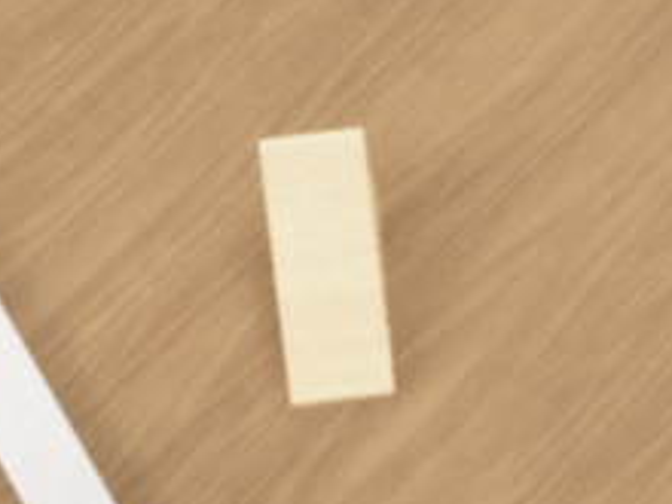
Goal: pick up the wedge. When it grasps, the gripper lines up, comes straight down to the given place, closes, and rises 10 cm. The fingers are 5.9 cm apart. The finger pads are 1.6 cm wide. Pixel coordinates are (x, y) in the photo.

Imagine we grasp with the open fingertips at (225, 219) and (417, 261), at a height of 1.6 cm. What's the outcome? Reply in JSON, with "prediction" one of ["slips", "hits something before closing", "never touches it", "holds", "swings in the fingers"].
{"prediction": "holds"}
